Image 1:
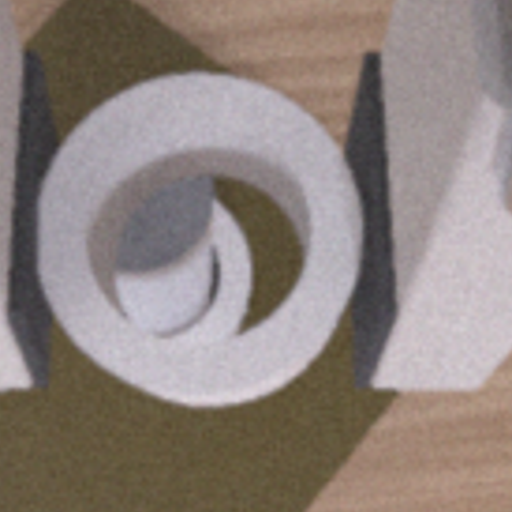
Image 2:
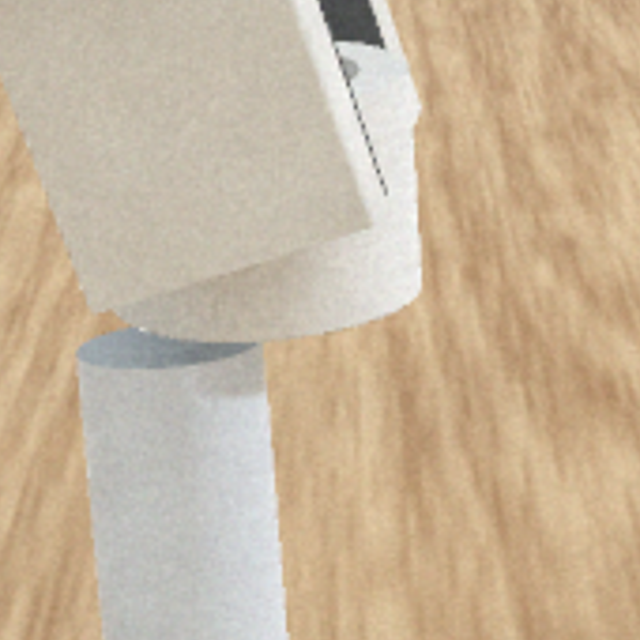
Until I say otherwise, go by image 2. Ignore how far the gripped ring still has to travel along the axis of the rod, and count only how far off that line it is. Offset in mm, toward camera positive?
-6 mm

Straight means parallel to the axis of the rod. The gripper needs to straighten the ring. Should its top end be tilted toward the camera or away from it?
away

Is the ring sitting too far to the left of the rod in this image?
No

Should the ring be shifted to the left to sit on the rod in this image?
Yes
